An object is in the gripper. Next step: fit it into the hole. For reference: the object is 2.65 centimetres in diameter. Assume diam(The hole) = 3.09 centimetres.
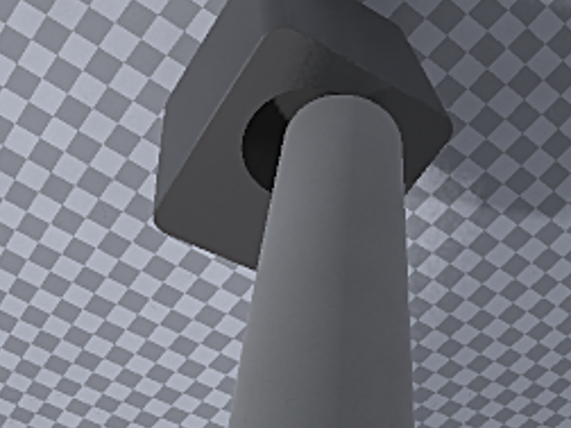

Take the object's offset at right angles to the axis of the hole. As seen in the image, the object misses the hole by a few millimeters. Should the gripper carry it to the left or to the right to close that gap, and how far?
To the left, 8.4 mm
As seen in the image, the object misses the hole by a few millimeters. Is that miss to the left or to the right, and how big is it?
To the right, 8.4 mm
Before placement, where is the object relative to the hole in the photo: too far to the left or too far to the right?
It's too far to the right.
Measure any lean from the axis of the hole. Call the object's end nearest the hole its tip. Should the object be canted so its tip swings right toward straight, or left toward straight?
Left
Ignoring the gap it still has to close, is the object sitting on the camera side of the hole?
Yes
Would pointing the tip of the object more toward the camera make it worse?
No
